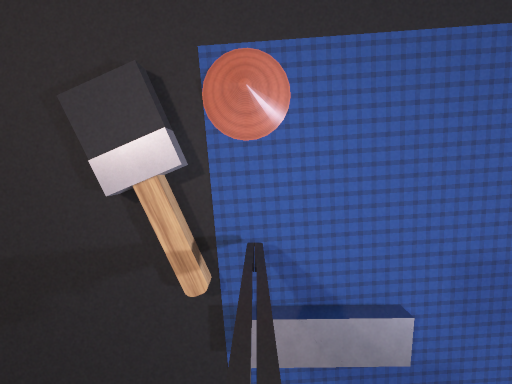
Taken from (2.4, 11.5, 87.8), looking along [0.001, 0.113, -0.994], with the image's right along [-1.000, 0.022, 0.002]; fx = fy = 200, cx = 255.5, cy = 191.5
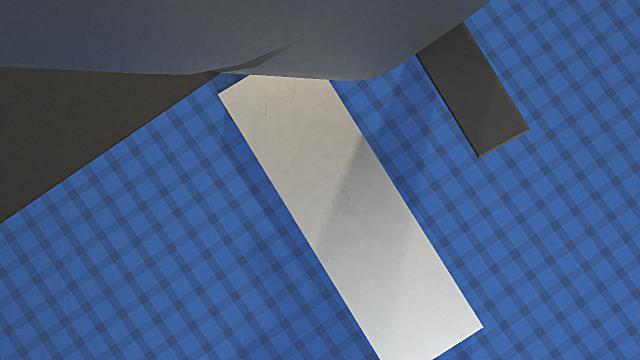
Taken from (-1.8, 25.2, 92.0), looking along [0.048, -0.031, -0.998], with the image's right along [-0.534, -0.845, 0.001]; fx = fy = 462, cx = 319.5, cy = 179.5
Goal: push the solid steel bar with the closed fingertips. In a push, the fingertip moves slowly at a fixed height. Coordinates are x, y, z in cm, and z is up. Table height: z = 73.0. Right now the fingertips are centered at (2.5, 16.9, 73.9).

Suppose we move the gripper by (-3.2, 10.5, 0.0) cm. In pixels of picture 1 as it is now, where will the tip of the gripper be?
(299, 374)

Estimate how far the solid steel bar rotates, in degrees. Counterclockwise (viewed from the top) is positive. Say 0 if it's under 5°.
44

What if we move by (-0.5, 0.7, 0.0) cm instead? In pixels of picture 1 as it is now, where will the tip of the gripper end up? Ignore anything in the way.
(261, 253)

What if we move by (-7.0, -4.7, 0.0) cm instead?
(355, 176)

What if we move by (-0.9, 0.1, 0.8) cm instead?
(268, 249)
